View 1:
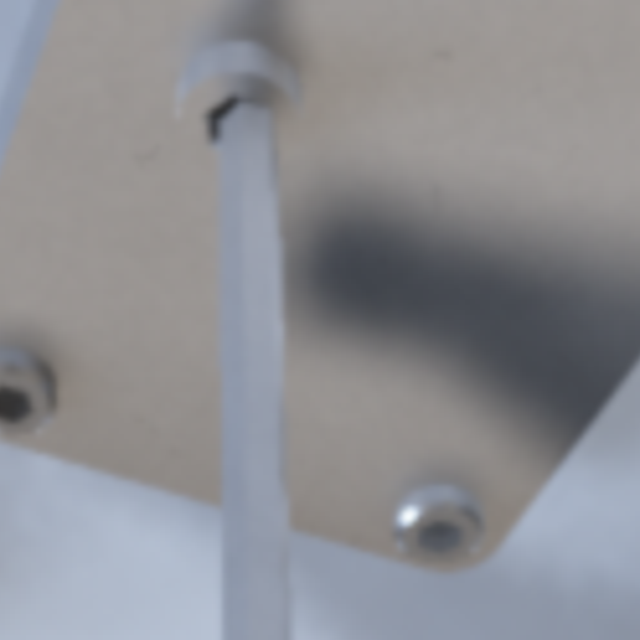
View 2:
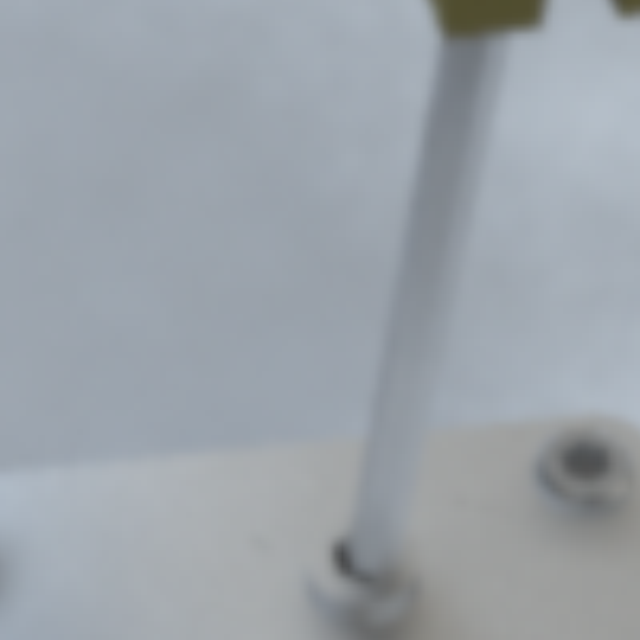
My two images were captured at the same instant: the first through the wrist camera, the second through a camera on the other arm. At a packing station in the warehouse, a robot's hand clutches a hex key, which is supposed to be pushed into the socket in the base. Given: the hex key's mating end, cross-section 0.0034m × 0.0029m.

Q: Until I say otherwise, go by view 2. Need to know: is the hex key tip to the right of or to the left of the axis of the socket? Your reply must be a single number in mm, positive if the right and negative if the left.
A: 1
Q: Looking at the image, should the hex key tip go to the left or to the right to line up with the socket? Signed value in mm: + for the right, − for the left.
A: -1
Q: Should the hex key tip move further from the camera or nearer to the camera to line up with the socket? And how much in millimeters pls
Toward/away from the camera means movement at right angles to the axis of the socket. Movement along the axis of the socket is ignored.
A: 0 mm
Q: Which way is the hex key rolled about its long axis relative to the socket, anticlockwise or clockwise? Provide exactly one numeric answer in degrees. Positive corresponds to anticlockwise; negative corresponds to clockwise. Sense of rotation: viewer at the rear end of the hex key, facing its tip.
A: 6
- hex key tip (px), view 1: (248, 125)
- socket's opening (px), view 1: (238, 127)
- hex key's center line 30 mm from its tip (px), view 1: (254, 480)
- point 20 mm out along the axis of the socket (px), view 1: (226, 375)
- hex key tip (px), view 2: (372, 558)
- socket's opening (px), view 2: (362, 556)
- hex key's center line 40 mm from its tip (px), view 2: (466, 83)
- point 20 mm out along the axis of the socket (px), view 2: (371, 346)
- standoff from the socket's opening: 0 mm
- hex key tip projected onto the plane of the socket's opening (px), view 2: (372, 560)
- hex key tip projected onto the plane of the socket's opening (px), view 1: (248, 122)
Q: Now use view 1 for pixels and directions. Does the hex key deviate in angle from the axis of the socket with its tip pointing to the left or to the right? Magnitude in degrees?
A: left, 2 deg
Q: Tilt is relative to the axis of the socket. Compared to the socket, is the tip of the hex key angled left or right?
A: Left.
